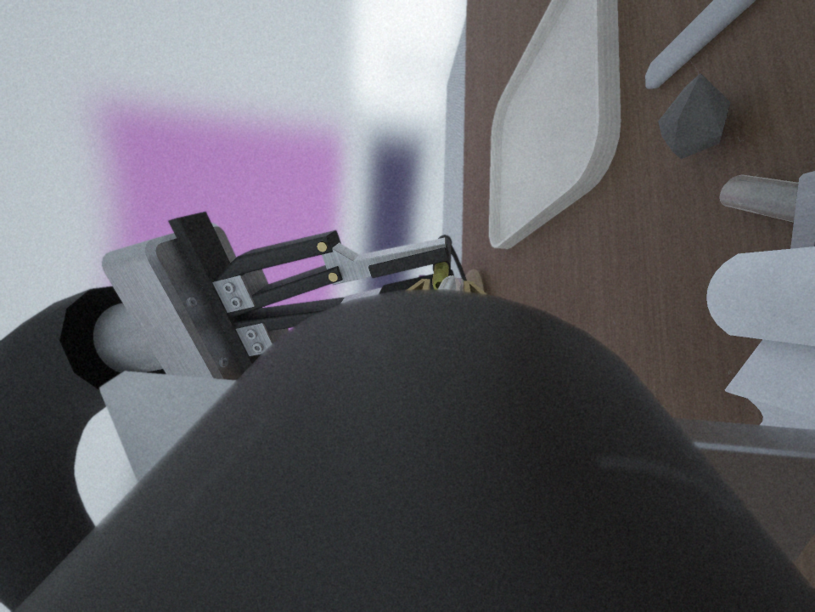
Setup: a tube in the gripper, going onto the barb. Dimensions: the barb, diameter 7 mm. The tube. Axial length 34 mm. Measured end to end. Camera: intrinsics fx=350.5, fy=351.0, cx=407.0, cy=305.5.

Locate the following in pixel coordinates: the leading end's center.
(453, 288)

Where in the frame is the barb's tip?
(439, 285)

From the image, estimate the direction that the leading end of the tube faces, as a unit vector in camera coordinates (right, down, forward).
[0.25, -0.38, 0.89]

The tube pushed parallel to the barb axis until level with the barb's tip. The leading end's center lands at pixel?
(453, 285)

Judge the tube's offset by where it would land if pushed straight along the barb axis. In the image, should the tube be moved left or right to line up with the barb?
Left

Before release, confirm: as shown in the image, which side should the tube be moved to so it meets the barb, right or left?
Left

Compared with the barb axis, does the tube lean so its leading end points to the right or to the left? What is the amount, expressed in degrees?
right, 8 degrees
